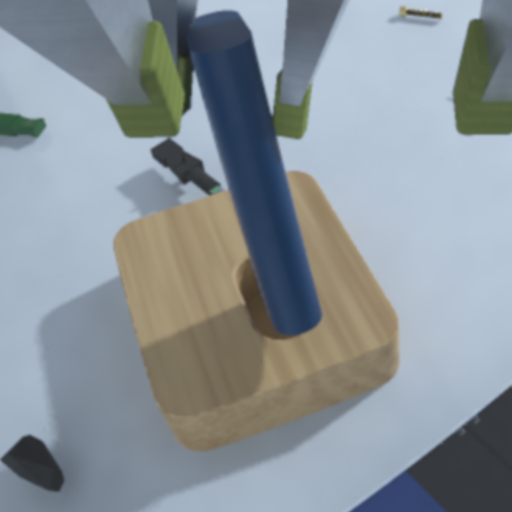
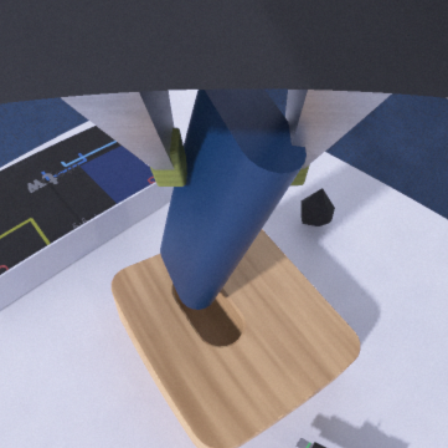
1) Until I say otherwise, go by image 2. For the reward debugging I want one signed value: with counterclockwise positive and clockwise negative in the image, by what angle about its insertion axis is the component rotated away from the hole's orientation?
-4°
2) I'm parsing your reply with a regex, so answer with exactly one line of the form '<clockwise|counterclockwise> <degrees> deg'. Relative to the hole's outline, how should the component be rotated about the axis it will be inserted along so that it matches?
counterclockwise 4 deg
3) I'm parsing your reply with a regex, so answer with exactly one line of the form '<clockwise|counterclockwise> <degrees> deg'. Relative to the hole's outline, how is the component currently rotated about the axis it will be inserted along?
clockwise 4 deg
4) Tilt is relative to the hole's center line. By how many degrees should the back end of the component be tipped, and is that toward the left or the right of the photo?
9°, toward the left.
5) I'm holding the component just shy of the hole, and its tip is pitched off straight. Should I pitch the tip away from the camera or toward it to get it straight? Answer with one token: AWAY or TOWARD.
TOWARD
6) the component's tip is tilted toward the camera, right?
no
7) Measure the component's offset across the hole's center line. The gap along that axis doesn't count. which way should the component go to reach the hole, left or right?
right
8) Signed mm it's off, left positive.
9.1 mm
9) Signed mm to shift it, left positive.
-9.1 mm
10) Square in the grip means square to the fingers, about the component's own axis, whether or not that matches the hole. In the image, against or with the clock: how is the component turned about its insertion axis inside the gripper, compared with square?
against the clock
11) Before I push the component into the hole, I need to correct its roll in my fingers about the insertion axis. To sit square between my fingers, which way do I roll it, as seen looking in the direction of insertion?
Clockwise
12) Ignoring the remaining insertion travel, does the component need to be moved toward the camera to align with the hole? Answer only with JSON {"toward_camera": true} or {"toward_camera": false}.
{"toward_camera": true}
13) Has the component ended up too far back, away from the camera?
Yes
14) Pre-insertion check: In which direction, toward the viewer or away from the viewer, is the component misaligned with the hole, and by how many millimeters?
Away from the viewer, 9.4 mm
